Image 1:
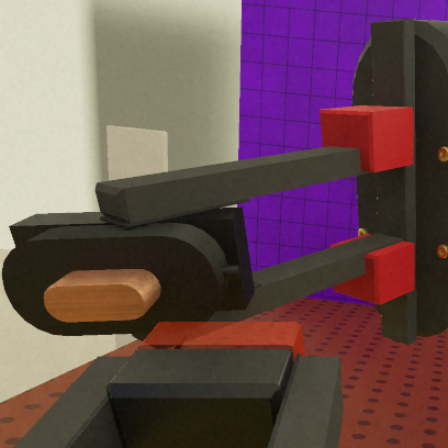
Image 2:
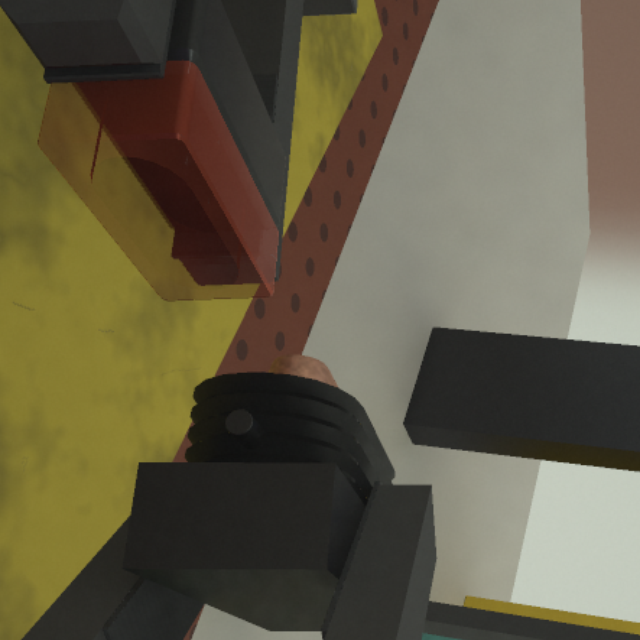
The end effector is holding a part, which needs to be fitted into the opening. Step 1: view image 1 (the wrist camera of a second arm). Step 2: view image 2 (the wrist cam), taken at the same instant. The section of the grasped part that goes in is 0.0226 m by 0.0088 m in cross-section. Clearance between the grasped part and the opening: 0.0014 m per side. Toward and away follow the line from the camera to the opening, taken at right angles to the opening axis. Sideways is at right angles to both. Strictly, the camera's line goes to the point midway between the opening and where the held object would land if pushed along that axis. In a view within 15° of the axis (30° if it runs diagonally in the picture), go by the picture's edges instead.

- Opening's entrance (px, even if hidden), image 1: x=234, y=356
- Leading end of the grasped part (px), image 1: x=94, y=303
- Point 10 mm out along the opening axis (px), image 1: x=245, y=335
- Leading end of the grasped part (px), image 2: x=312, y=385
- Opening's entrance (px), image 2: x=171, y=231
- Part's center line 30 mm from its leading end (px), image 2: x=296, y=564
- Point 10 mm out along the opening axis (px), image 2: x=161, y=297
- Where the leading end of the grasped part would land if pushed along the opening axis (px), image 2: x=314, y=353
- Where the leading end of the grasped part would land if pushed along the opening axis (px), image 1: x=81, y=315
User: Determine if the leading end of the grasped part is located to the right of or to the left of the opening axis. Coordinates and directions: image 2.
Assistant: Right
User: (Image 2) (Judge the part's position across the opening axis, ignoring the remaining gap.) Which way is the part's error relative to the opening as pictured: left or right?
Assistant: Right
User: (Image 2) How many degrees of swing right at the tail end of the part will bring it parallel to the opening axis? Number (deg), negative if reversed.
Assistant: 1
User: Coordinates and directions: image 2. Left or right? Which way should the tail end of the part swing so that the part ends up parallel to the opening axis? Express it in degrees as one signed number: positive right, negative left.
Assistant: 1
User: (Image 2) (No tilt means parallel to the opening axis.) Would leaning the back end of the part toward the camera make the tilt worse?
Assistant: No
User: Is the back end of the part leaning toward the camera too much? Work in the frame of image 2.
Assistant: No
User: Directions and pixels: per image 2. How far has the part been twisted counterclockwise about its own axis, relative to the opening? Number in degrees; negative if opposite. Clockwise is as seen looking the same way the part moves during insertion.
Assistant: -1
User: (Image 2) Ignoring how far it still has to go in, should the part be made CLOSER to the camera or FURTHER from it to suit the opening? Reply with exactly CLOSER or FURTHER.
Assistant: CLOSER
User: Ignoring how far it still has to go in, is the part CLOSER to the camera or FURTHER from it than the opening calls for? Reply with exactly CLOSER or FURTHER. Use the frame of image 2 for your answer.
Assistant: FURTHER
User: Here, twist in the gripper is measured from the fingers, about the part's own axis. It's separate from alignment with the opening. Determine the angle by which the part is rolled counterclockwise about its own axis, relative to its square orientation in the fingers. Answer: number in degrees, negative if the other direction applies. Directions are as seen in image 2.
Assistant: 0
